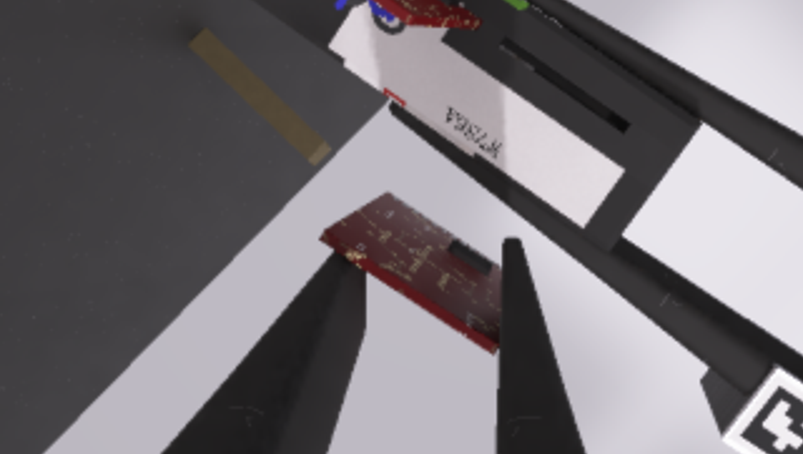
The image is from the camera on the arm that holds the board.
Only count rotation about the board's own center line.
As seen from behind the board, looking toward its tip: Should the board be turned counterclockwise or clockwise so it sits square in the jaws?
Counterclockwise

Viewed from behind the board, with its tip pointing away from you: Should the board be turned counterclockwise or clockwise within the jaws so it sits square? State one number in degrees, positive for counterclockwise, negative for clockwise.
32

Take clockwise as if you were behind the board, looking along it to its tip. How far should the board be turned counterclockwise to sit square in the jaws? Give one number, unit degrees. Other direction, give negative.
32

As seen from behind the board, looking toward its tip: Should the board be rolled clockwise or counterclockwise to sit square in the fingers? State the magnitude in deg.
Counterclockwise, 32°
